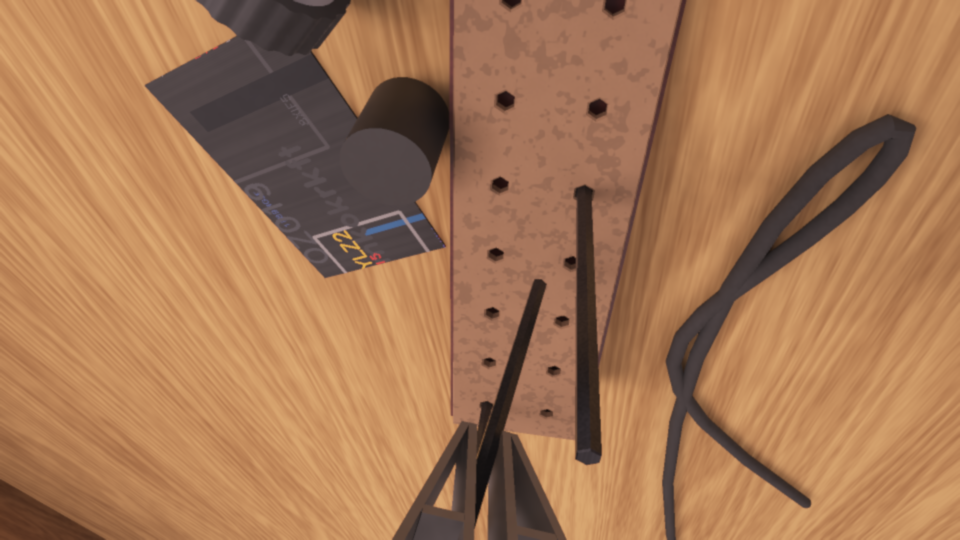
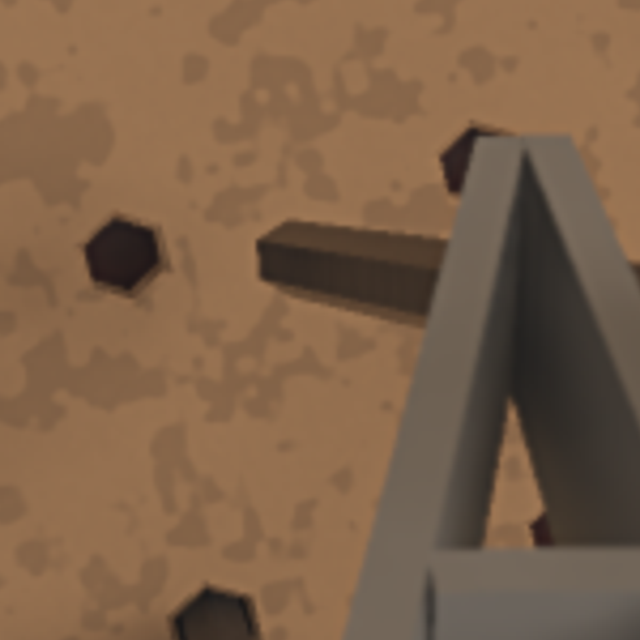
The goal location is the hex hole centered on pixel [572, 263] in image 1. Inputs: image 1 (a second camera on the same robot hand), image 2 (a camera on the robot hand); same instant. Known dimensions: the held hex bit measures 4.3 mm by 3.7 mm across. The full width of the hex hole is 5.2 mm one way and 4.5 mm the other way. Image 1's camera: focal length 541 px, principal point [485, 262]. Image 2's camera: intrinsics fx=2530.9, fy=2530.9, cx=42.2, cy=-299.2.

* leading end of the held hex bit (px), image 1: [539, 283]
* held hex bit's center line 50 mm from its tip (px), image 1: [489, 445]
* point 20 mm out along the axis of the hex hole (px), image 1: [571, 309]
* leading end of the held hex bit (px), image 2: [288, 257]
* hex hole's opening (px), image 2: [124, 260]
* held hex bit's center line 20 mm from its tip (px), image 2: [388, 276]
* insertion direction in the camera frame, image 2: [-0.04, 0.00, 1.00]
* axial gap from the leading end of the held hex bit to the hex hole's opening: 10.4 mm
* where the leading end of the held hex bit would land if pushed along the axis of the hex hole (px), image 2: [264, 220]
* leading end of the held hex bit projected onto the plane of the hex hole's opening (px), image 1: [541, 261]
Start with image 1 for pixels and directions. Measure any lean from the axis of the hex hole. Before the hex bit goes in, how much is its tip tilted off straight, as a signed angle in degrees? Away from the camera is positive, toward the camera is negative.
-7°
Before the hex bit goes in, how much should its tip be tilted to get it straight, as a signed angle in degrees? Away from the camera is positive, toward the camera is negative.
+7°
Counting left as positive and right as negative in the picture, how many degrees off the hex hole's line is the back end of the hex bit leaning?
9°
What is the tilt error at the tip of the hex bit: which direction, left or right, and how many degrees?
Right, 9°
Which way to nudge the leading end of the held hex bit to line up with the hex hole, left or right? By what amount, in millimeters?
right, 8.9 mm
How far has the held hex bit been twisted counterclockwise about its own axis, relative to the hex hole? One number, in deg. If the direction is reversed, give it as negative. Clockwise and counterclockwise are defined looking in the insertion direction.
-13
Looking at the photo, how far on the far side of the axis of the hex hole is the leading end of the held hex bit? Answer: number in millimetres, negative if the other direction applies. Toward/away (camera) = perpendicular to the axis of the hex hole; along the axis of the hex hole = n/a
-0.4
